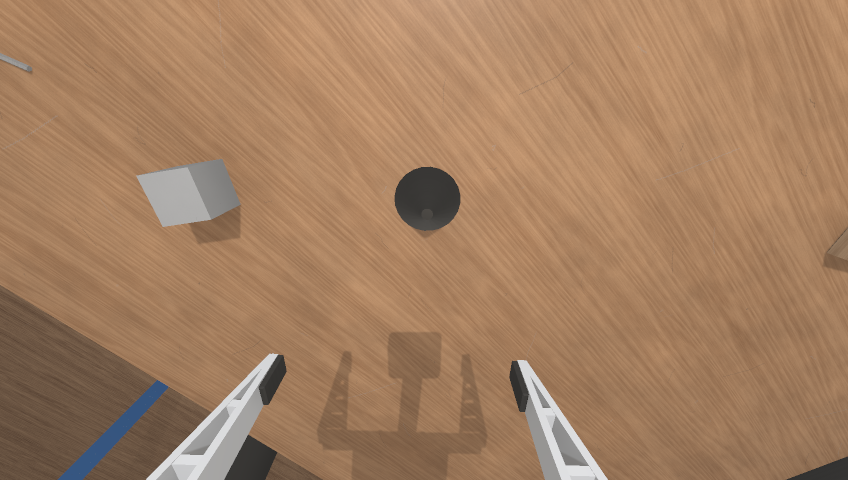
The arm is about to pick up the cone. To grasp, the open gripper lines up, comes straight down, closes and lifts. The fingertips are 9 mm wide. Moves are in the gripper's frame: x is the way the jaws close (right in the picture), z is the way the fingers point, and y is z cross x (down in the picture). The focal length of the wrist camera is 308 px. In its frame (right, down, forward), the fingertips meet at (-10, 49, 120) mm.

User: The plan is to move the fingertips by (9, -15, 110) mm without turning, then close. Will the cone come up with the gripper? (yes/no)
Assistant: no

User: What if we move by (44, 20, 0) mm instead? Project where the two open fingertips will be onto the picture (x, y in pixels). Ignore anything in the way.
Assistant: (399, 402) and (611, 407)

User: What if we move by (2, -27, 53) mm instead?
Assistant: (324, 244) and (495, 248)

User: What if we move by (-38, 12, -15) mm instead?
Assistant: (169, 416) and (411, 423)
